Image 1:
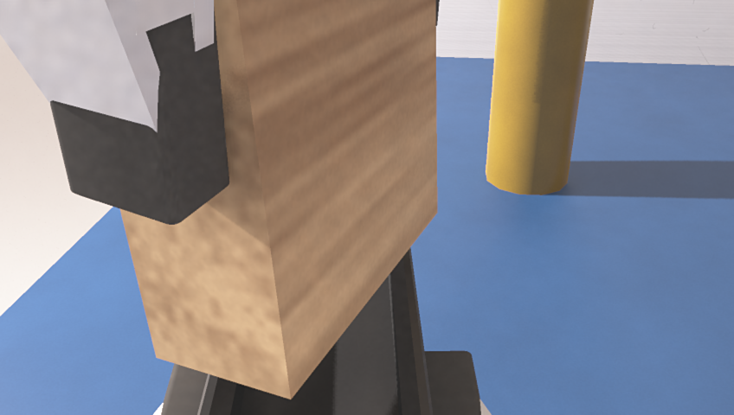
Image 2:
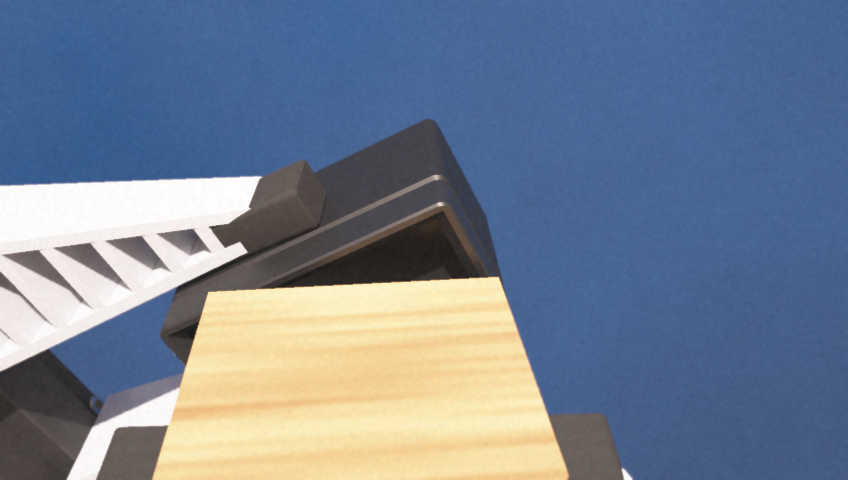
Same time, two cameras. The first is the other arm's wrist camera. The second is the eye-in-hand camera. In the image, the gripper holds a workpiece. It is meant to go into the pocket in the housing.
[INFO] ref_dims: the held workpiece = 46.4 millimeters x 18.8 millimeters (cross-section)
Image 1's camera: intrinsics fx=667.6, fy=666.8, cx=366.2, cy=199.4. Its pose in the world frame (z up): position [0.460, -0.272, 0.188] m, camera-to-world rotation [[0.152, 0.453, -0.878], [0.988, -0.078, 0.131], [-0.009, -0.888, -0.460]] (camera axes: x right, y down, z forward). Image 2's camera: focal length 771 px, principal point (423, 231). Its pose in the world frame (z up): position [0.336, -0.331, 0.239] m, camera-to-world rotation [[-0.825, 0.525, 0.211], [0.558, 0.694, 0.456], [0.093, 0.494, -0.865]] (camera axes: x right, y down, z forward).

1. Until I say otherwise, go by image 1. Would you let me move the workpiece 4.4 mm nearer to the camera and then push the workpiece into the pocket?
Not yet. Swing the workpiece's tail end 2.8° to the right and 3.9° nearer to the camera, pivoting on its leading end. Turn it 26.2° anticlockwise, as seen from its tail end. Then make that move, and guide it straight in.
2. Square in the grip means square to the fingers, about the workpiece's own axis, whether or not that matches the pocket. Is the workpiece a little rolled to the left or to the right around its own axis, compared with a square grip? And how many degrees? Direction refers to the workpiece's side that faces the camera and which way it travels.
0.2° right
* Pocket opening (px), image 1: (321, 318)
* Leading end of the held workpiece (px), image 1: (319, 275)
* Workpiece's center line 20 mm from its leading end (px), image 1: (305, 144)
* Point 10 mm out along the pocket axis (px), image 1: (318, 259)
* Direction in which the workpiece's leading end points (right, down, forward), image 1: [0.05, 0.90, 0.44]
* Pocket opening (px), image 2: (337, 327)
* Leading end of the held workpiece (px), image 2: (358, 332)
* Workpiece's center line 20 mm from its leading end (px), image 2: (360, 411)
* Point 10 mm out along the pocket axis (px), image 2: (334, 366)
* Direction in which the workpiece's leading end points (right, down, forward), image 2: [-0.09, -0.45, 0.89]
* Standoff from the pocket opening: 4.2 mm
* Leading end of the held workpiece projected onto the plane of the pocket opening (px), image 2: (358, 316)
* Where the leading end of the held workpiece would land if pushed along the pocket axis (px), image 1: (320, 299)
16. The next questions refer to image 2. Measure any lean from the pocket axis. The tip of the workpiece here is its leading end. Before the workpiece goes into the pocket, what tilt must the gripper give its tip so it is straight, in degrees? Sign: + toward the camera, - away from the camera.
+4.6°
